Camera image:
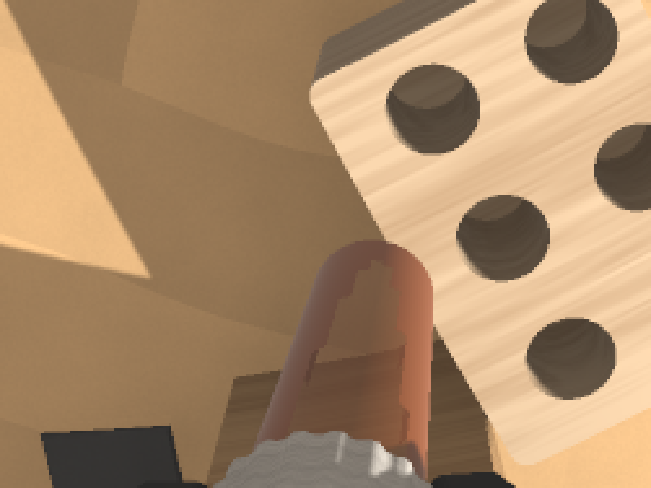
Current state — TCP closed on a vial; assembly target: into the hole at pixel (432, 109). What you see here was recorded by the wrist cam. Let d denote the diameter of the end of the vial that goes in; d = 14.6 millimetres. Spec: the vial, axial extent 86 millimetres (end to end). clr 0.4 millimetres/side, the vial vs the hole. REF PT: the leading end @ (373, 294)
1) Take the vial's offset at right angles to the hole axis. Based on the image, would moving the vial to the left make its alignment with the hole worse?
Yes
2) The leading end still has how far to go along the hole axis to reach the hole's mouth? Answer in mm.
Hard to tell when looking along the axis: roughly 47 to 72 mm. A side view would help.
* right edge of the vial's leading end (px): (427, 294)
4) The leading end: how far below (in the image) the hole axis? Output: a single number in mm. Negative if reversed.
+10.5
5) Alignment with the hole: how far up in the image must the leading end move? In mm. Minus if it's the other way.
+10.5
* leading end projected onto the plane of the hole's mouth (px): (376, 170)
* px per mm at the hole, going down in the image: 5.9
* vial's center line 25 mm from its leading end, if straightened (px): (371, 367)
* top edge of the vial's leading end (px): (373, 243)
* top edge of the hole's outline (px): (432, 64)
